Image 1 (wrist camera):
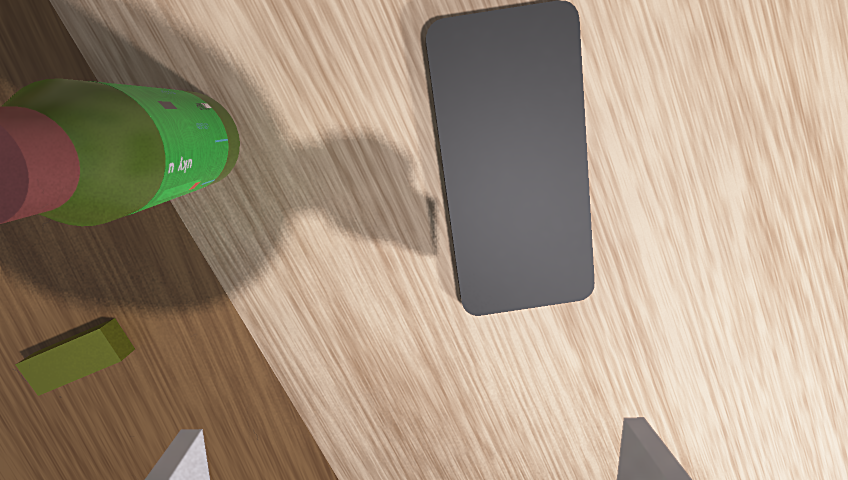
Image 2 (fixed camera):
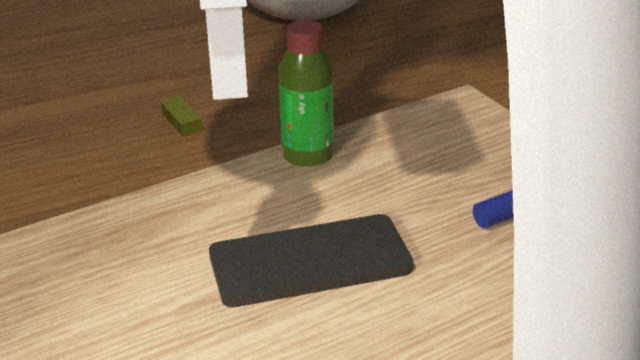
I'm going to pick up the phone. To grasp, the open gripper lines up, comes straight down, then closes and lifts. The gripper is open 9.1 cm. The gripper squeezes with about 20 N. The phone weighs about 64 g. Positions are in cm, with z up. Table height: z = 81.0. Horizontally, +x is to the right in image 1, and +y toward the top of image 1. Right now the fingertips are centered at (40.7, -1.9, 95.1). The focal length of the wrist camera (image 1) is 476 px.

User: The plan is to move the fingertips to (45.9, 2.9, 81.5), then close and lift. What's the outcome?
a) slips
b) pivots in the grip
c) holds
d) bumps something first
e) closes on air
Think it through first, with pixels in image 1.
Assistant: Open fingertips: (425, 173) and (614, 171)
Their height above the table: 0.5 cm
Way in: clear.
The fingers overlap it by 0.4 cm from their tips.
Width at the pads: 7.0 cm
Once gripped, the pads press on it about 5° from head-on.
Weight: about 64 g
Center of mass: (514, 170), 0.1 cm horizontally from the middle of where it's gripped
The pads can hold that.
Answer: c
